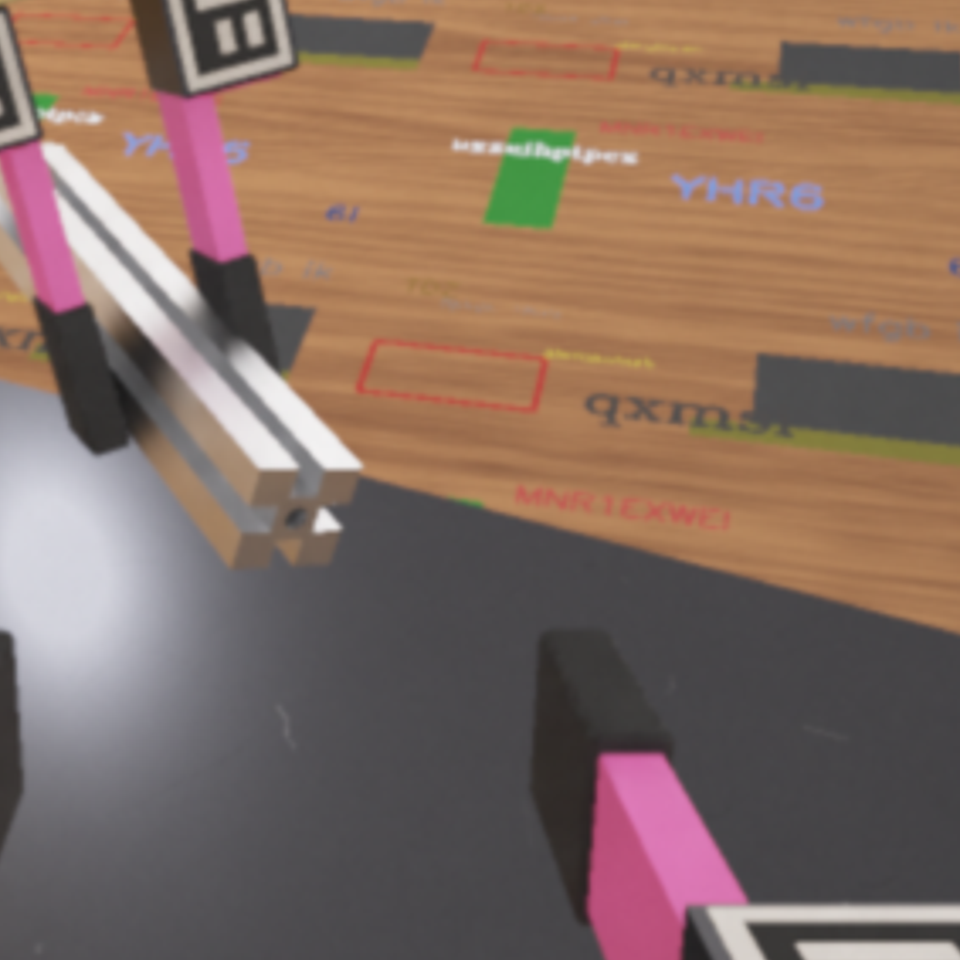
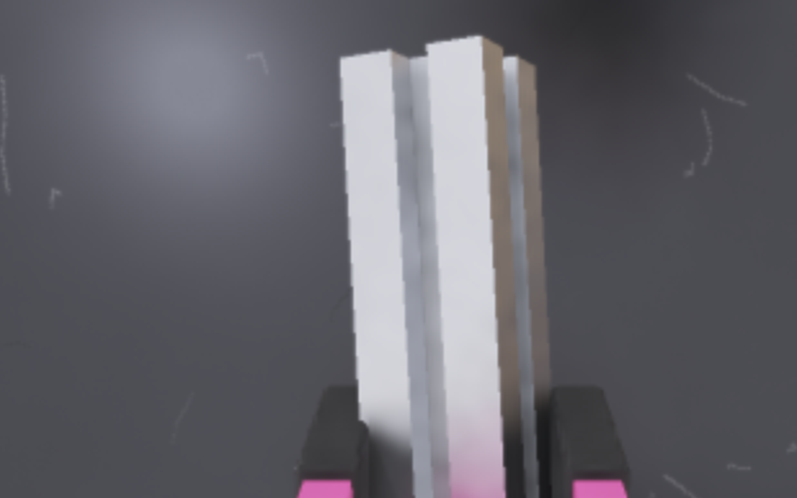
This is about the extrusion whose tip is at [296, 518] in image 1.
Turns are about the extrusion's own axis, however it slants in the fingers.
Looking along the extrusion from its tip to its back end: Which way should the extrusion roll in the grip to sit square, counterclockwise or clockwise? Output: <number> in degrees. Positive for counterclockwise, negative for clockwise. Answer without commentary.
22.9

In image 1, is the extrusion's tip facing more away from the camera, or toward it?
Toward
